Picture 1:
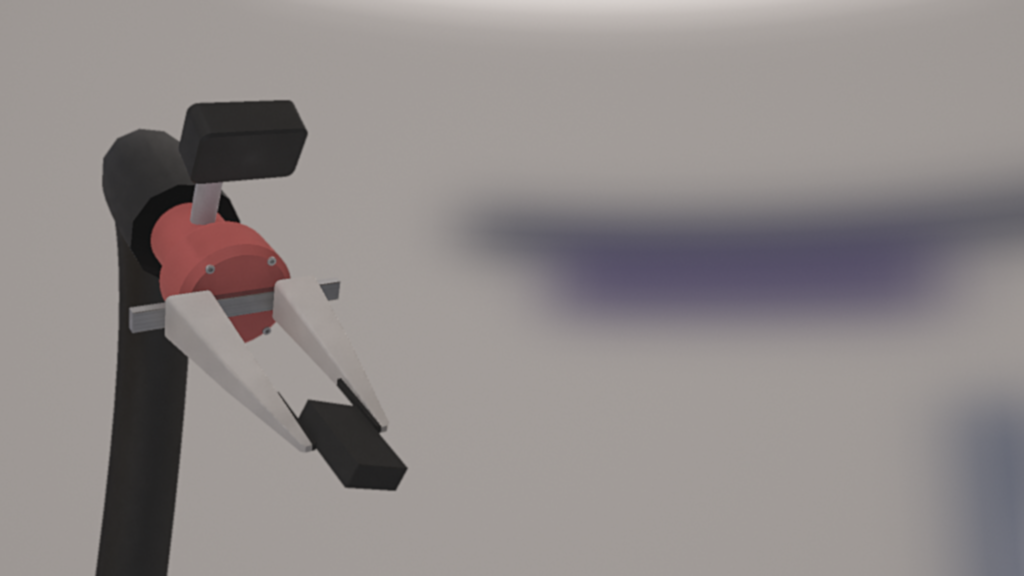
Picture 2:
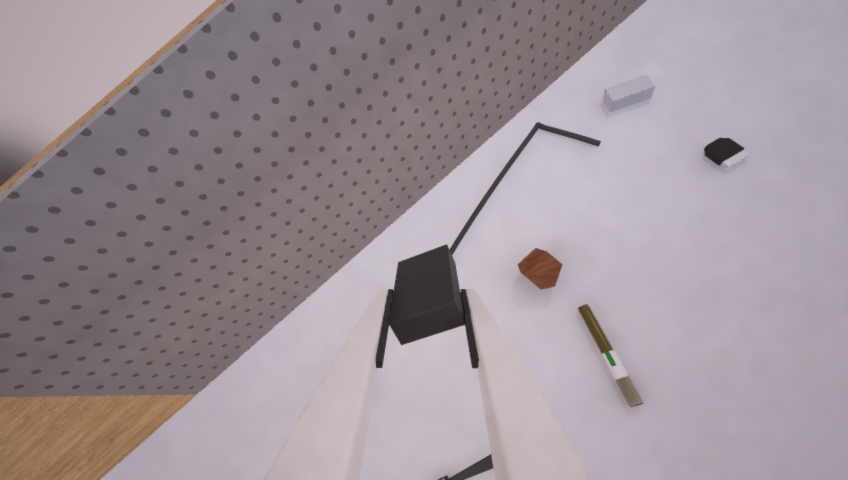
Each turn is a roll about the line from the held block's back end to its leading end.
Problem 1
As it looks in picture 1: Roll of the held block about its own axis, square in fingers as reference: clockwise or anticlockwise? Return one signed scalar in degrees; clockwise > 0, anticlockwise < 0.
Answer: +23
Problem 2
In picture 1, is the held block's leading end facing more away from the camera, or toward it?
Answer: toward
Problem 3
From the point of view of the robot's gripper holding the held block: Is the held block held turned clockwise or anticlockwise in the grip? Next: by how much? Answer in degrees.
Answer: anticlockwise, 23°
